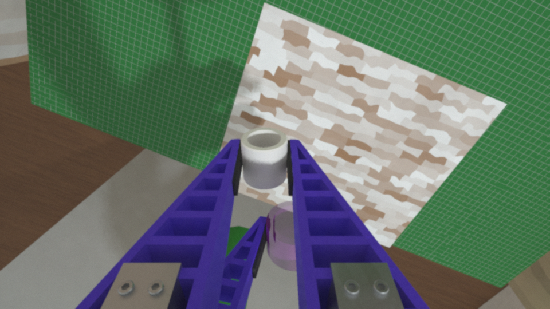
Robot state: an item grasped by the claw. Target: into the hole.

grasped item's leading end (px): (265, 175)
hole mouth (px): (294, 221)
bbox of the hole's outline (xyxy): [273, 205, 316, 238]
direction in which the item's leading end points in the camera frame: [-0.01, 0.82, 0.57]
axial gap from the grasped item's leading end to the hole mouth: 24.2 mm
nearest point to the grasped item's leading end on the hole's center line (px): (297, 189)
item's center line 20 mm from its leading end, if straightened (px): (264, 145)
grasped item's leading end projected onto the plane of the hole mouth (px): (265, 205)

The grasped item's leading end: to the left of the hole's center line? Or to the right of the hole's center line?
left

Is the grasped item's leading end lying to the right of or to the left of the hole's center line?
left

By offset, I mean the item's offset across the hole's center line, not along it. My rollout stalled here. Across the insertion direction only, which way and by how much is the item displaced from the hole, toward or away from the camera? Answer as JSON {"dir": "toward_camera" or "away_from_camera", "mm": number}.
{"dir": "away_from_camera", "mm": 11.7}

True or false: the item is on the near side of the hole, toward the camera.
False
